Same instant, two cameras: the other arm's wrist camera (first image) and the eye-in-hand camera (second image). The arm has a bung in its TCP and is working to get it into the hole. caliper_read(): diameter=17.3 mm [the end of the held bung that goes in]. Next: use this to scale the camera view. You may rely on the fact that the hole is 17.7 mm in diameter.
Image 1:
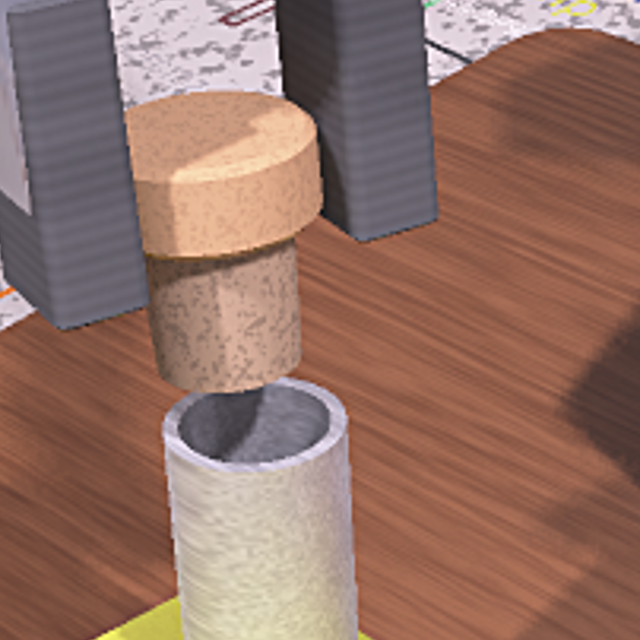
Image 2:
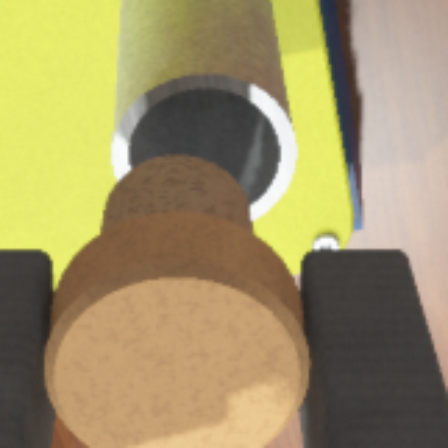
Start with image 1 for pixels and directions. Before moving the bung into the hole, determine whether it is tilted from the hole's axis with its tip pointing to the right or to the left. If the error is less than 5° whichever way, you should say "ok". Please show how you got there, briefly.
Tip at (229, 358)
20 mm back along its center line: (209, 194)
If it were straight, that would be at (216, 198)
The difference has a component of 6.7 px to the left
At about 9.32 px/mm, that's 6.7 / 9.32 = 0.7 mm
Its rear end leans asin(0.7 / 20) = 2° that way, so its tip points to the right
Answer: ok
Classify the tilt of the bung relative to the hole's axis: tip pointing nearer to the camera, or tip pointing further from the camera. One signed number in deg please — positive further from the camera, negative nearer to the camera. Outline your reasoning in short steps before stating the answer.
Tip at (229, 358)
20 mm back along its center line: (209, 194)
If it were straight, that would be at (216, 198)
The difference has a component of 4.4 px further from the camera
At about 4.09 px/mm, that's 4.4 / 4.09 = 1.1 mm
Its rear end leans asin(1.1 / 20) = 3° that way, so its tip points nearer to the camera
Answer: -3
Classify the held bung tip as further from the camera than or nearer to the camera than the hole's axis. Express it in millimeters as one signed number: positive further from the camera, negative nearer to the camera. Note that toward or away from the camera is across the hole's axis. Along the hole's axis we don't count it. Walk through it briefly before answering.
Image 1: tip at (229, 358), hole at (254, 422)
Image 2: tip at (177, 221), hole at (204, 157)
Let g be the gap along the axis, d the offset away from image 1's camera, and s the offset to the right in image 1
s ≈ -2.3 mm
In image 1 it looks 7.4 mm out along the axis: 0.85 g + 0.52 d = 7.4
In image 2 it looks 6.8 mm out along the axis: 0.53 g - 0.75 d + 0.39 s = 6.8
Solving: g = 10.5 mm, d = -2.9 mm
Answer: -2.9
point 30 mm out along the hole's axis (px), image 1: (236, 188)
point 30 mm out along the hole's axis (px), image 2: (214, 323)
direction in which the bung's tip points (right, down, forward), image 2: [-0.05, -0.58, 0.82]
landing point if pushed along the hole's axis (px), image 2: (176, 170)
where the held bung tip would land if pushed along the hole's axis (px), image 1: (236, 437)
